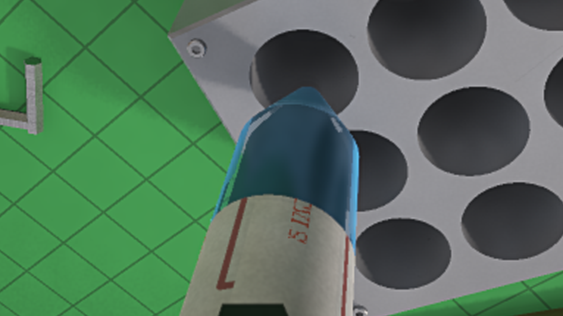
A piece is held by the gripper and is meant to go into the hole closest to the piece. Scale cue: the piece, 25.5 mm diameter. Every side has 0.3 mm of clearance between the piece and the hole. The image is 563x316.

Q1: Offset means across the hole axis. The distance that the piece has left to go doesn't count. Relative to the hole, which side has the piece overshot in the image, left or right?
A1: Right
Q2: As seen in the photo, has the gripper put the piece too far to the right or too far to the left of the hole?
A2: It has put it too far to the right.
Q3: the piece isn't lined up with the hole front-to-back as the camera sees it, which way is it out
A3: back, away from the camera
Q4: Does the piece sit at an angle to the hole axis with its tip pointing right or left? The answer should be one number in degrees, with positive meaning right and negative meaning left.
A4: 4.3
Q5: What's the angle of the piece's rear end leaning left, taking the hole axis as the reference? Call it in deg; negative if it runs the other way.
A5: 4.3
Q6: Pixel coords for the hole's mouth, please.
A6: [303, 78]
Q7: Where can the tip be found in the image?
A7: [307, 97]
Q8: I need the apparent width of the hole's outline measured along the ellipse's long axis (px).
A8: 109 px
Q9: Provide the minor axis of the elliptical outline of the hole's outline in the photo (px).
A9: 94 px
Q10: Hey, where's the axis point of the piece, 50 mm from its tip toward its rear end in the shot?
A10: [279, 252]
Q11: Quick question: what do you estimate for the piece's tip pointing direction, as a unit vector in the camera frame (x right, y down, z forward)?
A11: [0.19, -0.44, 0.88]
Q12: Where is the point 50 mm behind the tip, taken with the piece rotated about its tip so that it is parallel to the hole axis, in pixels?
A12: [300, 254]
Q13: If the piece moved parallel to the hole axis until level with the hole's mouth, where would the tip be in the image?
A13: [307, 94]
